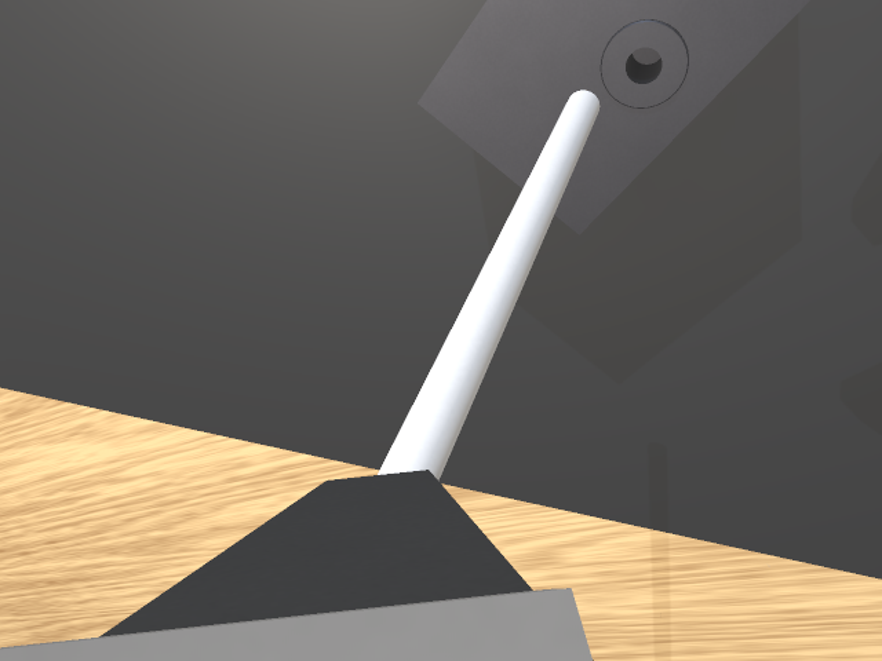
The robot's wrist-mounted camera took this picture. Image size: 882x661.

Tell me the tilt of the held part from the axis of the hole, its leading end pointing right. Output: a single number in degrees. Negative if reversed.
+4
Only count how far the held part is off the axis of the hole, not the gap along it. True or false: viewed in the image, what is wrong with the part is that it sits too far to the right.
False
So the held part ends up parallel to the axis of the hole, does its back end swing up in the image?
yes
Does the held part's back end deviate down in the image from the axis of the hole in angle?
yes
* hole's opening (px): [643, 66]
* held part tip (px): [583, 105]
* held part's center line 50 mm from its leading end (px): [527, 225]
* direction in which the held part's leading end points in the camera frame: [0.35, -0.65, 0.67]
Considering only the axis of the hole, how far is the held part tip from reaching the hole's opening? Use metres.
Can't tell exactly when looking along the axis: roughly 0.0380 to 0.0610 m. A side view would settle it.
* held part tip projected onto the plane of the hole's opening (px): [602, 64]
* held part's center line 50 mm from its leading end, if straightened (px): [548, 182]
